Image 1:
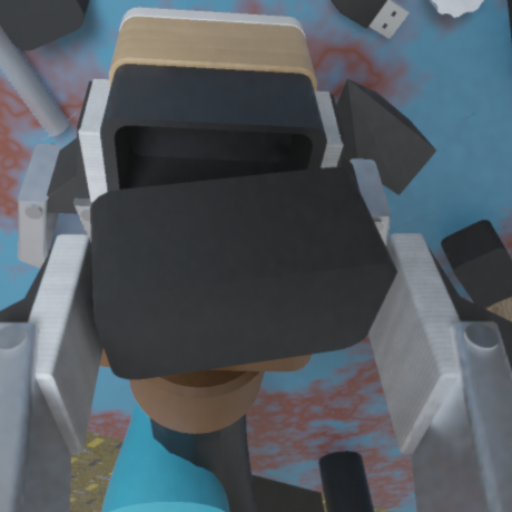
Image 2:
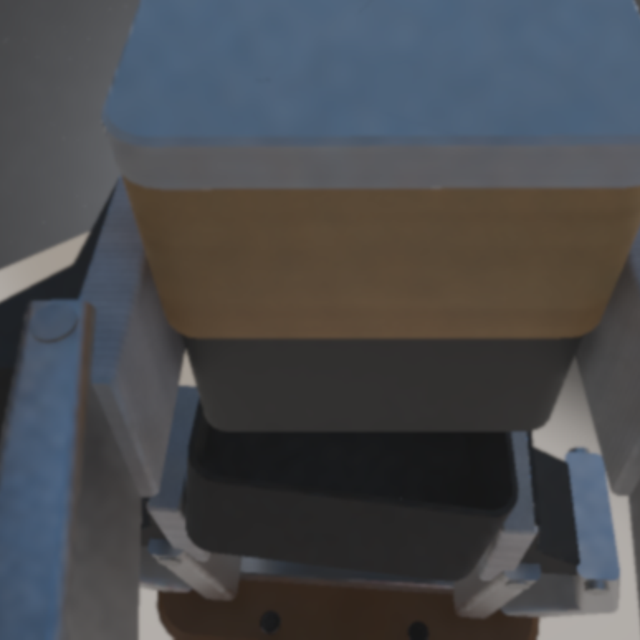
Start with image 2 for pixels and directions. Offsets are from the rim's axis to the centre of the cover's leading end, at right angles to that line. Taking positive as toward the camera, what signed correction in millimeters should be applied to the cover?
-1.8 mm
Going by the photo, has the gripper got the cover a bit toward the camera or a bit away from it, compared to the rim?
A bit toward the camera, 1.8 mm.
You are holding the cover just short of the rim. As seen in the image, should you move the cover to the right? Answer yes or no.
Yes
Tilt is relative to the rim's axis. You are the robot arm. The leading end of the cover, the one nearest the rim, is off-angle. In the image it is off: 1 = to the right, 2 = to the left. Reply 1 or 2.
1
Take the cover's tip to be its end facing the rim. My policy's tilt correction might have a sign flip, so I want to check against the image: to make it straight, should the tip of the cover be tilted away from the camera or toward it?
The tip should be tilted toward the camera.
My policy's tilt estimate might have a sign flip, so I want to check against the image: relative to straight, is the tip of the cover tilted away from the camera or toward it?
The tip is tilted away from the camera.
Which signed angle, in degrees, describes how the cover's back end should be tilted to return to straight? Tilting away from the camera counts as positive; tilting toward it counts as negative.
+5°
